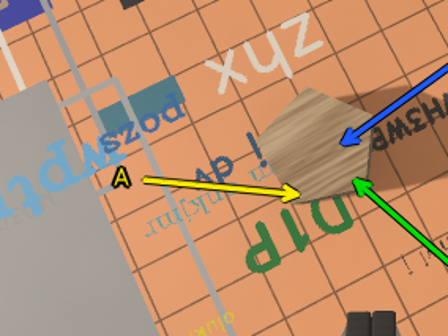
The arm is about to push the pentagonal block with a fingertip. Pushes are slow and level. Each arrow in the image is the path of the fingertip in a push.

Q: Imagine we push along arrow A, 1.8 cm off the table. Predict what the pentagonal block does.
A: It slides, and turns counterclockwise by about 25° (seen from above).
